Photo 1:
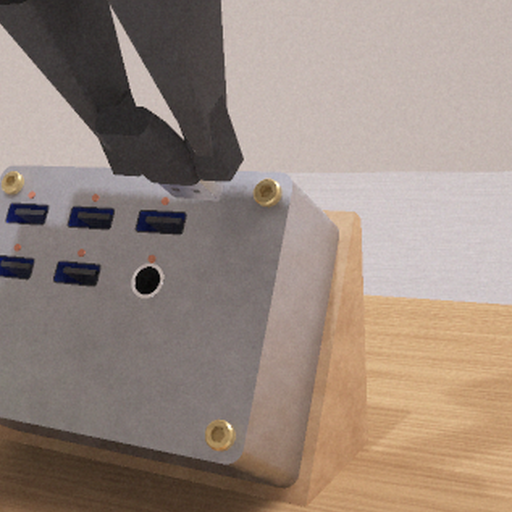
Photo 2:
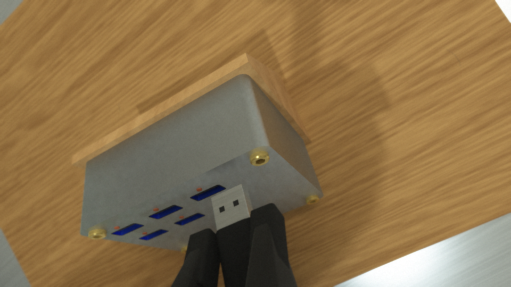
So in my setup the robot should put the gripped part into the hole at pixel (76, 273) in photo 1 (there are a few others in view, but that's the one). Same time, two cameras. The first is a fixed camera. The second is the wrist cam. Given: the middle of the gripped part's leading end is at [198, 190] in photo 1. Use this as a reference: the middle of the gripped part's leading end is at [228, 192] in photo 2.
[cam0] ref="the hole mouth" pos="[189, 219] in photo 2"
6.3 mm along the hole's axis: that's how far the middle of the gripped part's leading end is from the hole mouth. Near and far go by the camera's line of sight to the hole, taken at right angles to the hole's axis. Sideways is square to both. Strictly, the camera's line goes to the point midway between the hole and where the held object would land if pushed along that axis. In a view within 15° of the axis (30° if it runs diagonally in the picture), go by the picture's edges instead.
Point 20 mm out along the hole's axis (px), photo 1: [32, 246]
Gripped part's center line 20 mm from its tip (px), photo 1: [161, 156]
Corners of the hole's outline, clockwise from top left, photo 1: [58, 261], [100, 265], [95, 285], [53, 281]
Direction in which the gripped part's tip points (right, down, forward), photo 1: [0.50, 0.40, 0.77]
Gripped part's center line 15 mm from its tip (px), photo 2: [238, 235]
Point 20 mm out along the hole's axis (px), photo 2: [194, 266]
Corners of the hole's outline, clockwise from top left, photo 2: [174, 223], [197, 213], [204, 215], [182, 225]
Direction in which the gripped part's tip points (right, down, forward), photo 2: [-0.25, -0.81, 0.53]
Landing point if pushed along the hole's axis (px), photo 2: [225, 175]
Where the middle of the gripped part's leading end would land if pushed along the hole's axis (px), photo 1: [210, 200]
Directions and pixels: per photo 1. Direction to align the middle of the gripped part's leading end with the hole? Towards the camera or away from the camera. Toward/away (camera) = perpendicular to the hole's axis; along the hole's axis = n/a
Away
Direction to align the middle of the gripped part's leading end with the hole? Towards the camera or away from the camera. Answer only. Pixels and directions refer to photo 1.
Away
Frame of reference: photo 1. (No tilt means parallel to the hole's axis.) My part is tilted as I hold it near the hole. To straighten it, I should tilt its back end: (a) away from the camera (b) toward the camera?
a
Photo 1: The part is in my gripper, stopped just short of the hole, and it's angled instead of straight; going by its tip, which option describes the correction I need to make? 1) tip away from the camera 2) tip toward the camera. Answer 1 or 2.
2
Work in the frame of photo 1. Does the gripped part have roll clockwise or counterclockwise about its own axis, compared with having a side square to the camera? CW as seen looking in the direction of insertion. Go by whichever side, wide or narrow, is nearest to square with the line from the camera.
Counterclockwise
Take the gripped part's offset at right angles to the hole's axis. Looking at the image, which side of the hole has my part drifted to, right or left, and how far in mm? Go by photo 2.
Right, 15.9 mm
